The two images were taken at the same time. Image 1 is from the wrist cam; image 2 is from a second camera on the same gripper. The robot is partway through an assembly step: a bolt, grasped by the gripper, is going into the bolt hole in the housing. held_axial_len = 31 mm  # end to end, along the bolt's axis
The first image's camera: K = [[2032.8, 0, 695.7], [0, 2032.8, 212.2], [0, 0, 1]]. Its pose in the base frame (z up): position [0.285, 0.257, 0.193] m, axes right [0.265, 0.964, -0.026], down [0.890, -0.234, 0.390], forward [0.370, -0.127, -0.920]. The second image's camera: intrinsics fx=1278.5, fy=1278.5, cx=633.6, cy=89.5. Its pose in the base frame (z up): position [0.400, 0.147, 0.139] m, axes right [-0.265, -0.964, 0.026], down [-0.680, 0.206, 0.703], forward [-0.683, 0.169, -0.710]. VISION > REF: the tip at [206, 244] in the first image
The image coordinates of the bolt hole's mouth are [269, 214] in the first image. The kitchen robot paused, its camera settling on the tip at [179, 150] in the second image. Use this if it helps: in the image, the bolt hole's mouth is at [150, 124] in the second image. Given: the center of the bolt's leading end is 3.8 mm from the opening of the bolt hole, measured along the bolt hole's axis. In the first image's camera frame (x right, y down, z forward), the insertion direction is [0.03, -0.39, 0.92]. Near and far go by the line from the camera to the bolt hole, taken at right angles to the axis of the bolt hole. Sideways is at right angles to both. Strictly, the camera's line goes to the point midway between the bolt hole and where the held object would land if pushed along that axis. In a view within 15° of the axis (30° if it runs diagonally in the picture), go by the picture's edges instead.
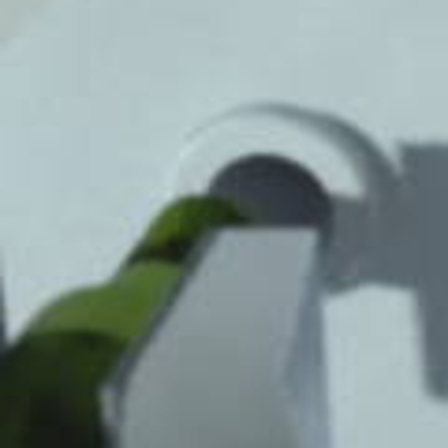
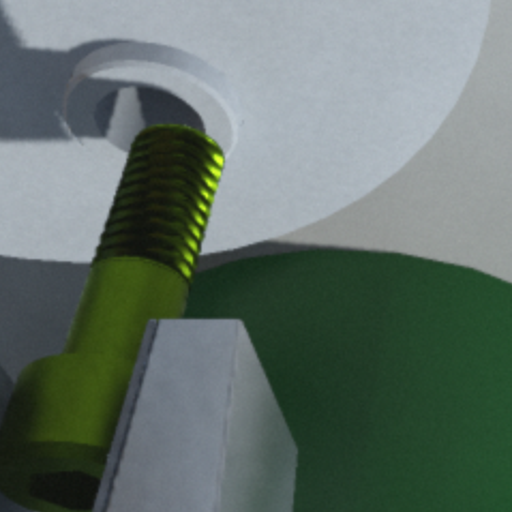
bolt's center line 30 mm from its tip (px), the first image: [86, 427]
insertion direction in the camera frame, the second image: [-0.03, -0.70, 0.71]
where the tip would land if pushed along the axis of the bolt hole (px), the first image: [219, 222]
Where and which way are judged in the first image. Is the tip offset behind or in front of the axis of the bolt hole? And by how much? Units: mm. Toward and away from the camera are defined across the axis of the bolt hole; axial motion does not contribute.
behind, 2 mm
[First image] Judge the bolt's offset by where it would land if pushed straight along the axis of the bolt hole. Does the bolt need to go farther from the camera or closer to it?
Closer to the camera, by 2 mm.
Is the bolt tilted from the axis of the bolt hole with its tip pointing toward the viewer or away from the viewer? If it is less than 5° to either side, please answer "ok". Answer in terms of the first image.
ok
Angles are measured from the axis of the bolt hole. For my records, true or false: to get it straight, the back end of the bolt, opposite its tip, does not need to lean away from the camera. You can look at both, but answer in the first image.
False
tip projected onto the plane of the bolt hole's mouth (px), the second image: [189, 118]
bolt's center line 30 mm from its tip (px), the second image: [80, 478]
